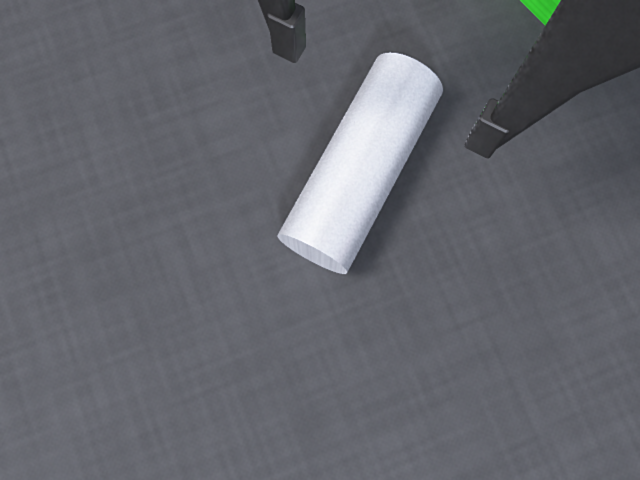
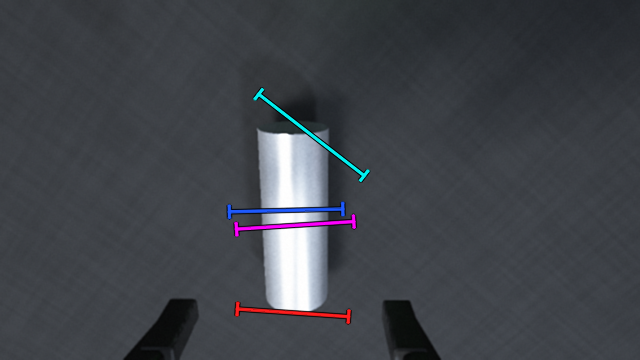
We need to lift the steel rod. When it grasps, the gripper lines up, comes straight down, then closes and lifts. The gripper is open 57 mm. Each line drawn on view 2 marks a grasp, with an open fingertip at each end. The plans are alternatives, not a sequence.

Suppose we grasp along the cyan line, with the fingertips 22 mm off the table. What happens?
It slips out as the fingers close.

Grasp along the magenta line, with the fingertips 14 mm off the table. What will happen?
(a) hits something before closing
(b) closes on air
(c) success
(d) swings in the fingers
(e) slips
c
